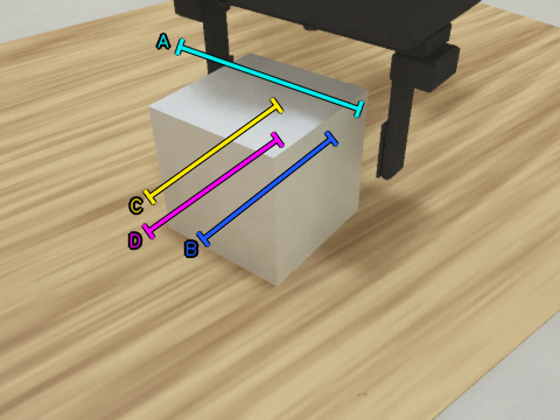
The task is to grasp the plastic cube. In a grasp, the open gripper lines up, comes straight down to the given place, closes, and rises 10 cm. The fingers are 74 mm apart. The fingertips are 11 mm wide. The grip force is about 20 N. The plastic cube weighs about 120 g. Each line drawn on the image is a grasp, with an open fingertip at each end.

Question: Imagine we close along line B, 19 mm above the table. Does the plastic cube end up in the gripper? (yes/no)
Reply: yes
